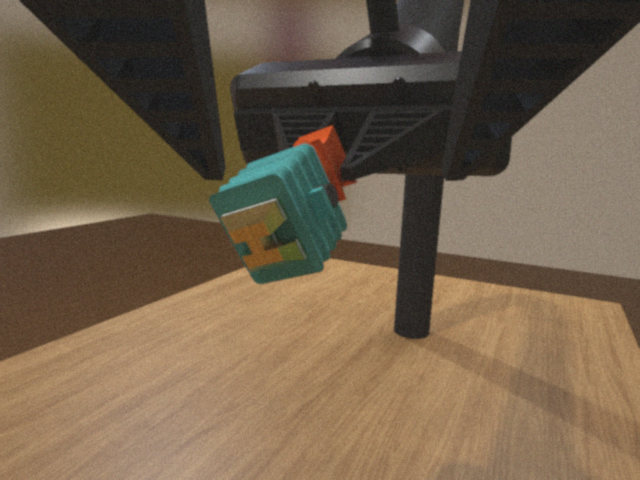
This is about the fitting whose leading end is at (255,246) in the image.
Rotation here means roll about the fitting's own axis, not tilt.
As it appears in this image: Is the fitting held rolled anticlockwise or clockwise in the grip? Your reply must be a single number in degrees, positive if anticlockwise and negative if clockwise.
19
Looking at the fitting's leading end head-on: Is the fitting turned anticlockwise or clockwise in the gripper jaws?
Anticlockwise
